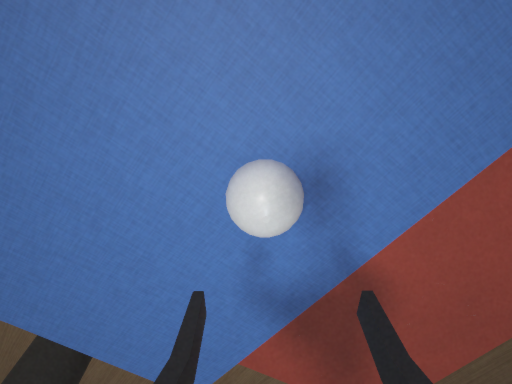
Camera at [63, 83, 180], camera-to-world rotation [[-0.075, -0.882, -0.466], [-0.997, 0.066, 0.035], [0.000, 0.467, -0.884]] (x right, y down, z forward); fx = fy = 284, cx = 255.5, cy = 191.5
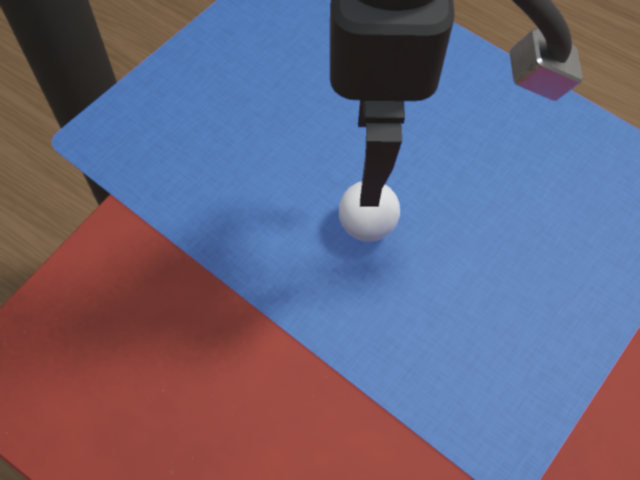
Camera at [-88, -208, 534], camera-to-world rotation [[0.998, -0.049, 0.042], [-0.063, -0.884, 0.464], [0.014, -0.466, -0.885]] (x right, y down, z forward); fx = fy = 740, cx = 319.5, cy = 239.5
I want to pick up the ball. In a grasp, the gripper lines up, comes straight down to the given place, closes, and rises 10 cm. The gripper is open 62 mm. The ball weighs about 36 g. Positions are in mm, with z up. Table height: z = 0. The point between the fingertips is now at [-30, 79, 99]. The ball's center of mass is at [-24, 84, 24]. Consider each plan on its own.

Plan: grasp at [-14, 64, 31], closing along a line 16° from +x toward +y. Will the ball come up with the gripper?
No

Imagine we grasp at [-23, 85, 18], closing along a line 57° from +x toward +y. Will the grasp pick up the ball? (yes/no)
yes

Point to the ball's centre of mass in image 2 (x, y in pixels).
[369, 211]

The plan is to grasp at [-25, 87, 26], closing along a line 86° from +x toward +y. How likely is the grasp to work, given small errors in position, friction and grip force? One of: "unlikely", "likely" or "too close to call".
likely

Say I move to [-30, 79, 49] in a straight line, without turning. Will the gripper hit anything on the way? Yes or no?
No

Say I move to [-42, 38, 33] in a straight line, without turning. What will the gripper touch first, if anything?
The ball

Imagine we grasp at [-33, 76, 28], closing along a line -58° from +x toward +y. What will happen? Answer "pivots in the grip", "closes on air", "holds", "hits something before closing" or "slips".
holds

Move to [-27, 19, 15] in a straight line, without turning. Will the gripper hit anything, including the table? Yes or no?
Yes
